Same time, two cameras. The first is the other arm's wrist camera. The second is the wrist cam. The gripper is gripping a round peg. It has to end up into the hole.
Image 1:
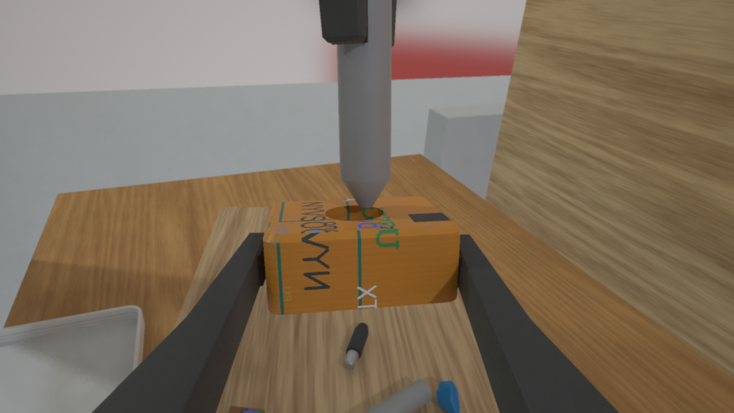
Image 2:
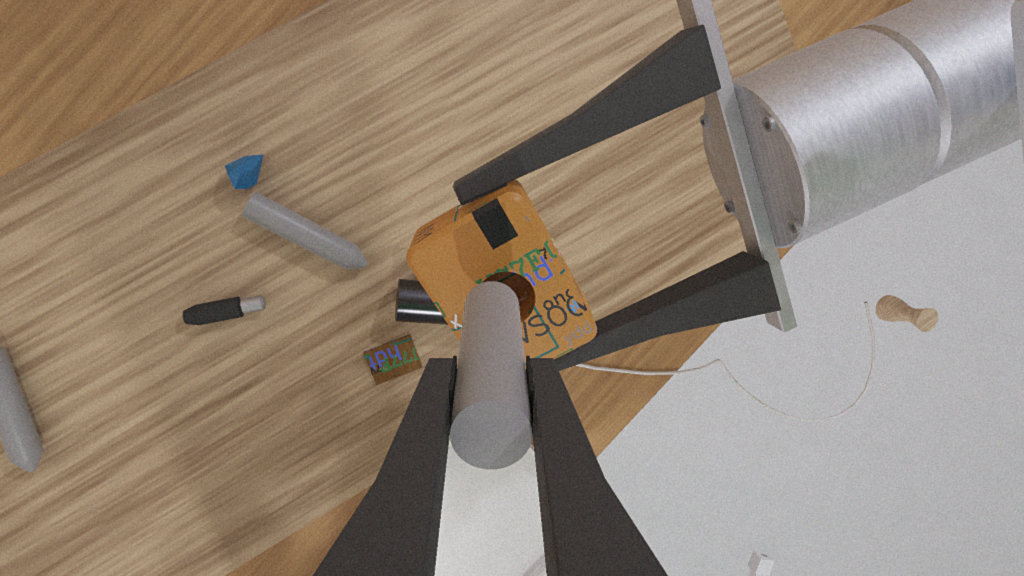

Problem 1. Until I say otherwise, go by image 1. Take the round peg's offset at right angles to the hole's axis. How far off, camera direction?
3.2 mm too far from the camera.

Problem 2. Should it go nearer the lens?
Yes

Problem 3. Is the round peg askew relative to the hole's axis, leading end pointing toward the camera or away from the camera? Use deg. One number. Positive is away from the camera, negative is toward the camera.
0

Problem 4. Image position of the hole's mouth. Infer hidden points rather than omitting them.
(354, 212)

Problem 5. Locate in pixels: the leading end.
(365, 206)

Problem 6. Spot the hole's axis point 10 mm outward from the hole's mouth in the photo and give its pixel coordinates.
(353, 181)

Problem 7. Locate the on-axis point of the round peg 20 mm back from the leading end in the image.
(365, 144)

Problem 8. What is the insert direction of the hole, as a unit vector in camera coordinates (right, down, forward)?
[0.01, 0.97, 0.25]

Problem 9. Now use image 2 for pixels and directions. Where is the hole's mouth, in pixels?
(505, 299)

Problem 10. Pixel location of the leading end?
(491, 294)

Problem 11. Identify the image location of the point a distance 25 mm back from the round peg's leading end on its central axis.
(491, 328)

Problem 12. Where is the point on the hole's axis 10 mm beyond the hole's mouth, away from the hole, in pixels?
(506, 312)

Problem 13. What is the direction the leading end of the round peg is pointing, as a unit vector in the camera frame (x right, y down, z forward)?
[-0.02, -0.37, 0.93]

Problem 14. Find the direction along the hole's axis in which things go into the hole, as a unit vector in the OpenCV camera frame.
[-0.02, -0.37, 0.93]

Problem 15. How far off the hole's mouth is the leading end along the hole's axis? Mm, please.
1.2 mm

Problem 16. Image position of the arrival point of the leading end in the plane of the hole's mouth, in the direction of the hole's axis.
(491, 293)

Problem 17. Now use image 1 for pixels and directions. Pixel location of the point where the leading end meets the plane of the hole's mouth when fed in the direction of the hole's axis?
(365, 209)
